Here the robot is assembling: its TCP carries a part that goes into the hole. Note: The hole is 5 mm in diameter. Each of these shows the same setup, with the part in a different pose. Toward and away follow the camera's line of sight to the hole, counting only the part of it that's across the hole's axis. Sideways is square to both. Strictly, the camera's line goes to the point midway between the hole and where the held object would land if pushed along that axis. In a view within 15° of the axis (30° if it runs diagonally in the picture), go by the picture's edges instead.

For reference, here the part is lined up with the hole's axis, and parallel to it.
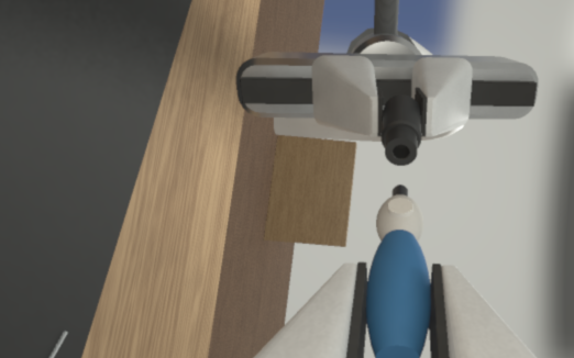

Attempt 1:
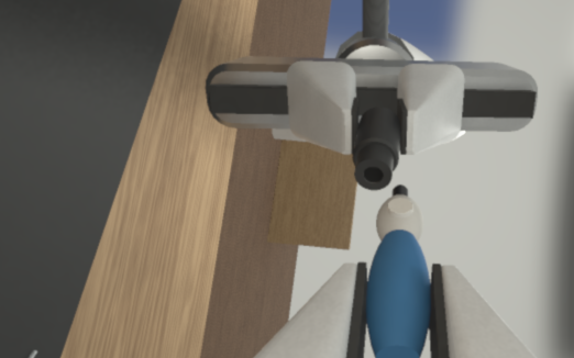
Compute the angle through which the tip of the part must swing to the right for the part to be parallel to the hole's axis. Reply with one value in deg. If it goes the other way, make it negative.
0.9

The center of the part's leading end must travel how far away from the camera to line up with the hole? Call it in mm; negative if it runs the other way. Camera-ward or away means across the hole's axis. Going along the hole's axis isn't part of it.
-4

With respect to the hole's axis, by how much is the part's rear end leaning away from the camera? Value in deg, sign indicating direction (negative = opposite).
0.2

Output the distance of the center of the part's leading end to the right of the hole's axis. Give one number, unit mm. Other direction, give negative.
7

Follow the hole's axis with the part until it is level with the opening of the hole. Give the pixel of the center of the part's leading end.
[400, 189]

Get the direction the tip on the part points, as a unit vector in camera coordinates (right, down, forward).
[0.00, -0.57, 0.82]

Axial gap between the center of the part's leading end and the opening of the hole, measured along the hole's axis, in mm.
0 mm

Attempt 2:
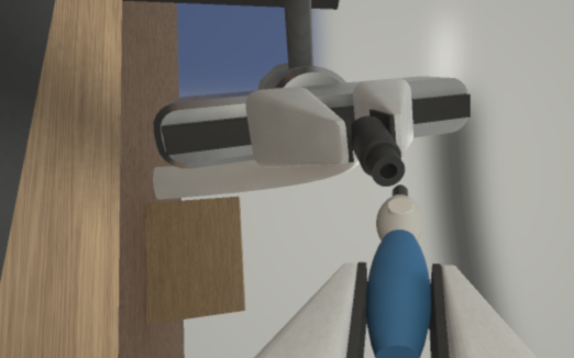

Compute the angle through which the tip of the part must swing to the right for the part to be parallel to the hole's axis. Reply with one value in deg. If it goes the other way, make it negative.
-18.1

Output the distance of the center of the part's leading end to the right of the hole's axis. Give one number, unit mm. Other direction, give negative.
0

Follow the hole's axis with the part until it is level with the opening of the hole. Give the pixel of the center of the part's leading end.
[389, 171]

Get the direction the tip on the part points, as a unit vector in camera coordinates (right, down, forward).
[0.00, -0.57, 0.82]

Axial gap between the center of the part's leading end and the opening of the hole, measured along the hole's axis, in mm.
11 mm

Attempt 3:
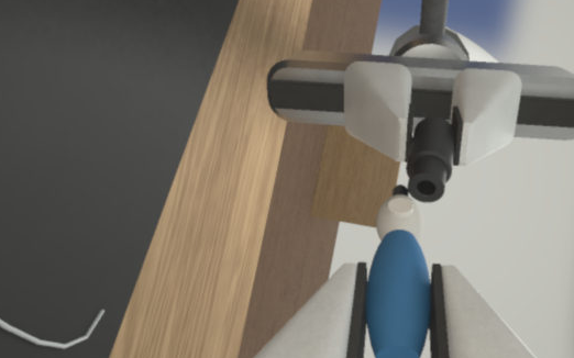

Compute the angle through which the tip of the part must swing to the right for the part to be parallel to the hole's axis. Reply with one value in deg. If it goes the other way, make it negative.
7.2

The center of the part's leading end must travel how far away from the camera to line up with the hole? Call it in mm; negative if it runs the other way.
-2

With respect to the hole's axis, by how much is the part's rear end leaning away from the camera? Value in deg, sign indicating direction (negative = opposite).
-3.1

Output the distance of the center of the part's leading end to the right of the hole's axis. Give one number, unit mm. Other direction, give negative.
-7

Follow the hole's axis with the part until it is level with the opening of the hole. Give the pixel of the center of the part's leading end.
[400, 188]

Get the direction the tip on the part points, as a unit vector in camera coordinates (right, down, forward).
[0.00, -0.57, 0.82]

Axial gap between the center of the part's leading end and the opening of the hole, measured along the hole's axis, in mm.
1 mm

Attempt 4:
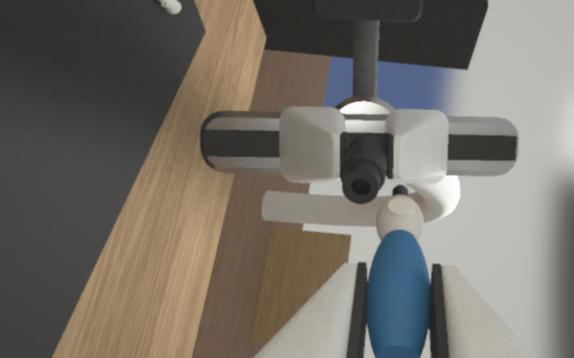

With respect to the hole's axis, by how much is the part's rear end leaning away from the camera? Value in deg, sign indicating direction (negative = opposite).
12.2

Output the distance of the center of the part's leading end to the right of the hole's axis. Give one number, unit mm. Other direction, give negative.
11

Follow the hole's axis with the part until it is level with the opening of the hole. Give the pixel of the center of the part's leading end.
[400, 189]

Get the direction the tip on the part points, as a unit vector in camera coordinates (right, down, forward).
[0.00, -0.57, 0.82]

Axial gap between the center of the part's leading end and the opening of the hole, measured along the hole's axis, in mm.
1 mm

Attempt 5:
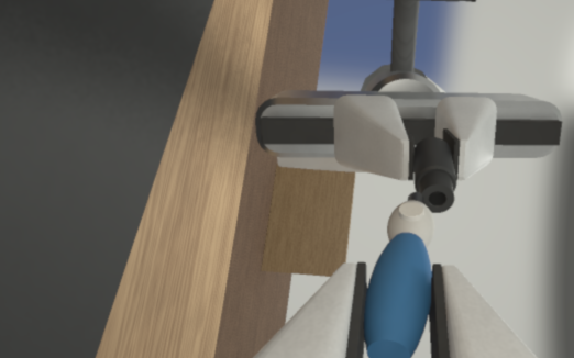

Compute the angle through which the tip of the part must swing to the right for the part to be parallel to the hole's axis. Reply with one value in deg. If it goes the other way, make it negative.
-7.1

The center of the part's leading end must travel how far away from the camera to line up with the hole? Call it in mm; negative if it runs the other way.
6

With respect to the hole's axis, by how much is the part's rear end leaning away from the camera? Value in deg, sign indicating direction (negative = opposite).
-0.8

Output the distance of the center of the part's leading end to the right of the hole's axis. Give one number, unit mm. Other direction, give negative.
-6

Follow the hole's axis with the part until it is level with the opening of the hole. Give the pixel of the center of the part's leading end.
[415, 183]

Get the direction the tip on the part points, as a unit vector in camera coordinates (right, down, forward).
[0.12, -0.51, 0.85]

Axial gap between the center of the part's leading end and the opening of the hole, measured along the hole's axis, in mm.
7 mm

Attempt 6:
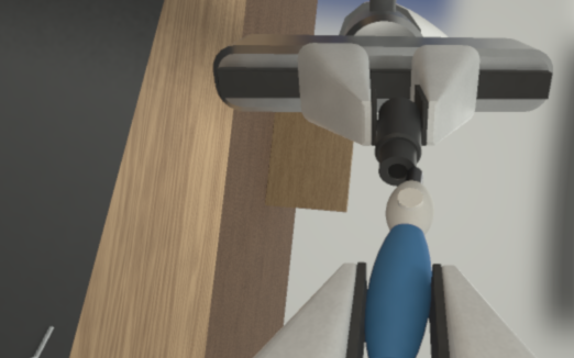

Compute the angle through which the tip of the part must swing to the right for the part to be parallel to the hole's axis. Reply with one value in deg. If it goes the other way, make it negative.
-6.0

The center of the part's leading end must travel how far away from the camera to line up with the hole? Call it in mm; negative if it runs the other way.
0

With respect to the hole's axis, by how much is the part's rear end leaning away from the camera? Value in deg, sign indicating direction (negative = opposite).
6.1

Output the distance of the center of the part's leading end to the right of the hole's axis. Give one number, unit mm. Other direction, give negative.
5

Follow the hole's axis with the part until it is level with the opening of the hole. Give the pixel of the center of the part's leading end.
[415, 170]

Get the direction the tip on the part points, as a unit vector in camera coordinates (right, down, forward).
[0.11, -0.71, 0.70]

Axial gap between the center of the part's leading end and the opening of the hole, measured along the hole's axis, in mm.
0 mm

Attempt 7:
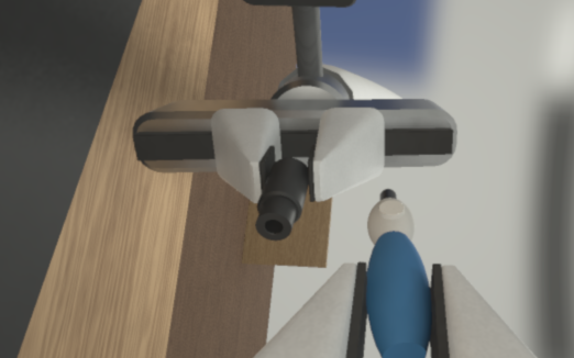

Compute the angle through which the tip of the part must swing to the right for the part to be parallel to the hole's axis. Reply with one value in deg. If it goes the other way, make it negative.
2.6

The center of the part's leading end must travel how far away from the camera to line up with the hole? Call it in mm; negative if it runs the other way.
17

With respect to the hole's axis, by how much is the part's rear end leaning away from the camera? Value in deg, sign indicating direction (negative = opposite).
-0.6

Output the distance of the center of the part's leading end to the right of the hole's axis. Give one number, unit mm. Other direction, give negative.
29

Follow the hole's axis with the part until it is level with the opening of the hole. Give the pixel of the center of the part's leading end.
[387, 193]

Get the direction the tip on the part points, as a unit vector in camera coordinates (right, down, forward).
[-0.09, -0.54, 0.84]

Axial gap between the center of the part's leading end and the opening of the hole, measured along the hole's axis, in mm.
0 mm
